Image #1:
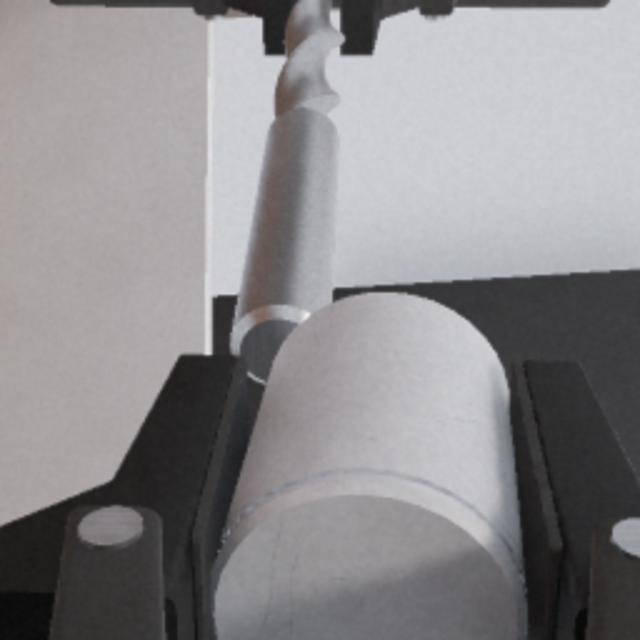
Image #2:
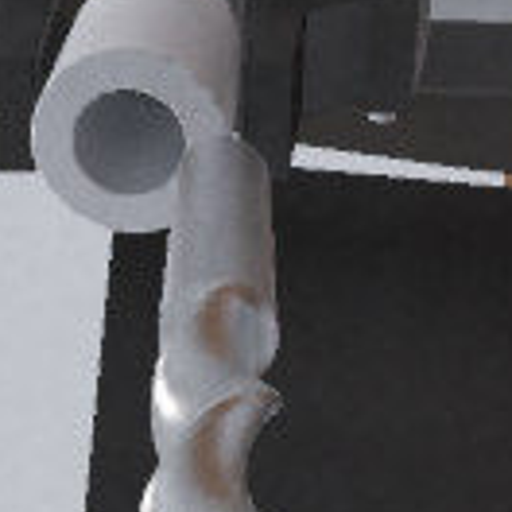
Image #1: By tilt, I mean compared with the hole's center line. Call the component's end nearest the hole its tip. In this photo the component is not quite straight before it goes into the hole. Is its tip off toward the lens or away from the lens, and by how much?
Away from the lens, 7°

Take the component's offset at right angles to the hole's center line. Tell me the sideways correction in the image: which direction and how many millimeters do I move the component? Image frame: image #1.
Right, 12.6 mm

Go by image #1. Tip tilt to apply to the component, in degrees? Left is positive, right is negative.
+5°

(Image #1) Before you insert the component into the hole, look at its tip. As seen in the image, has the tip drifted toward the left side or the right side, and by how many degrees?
The right side, 5 degrees
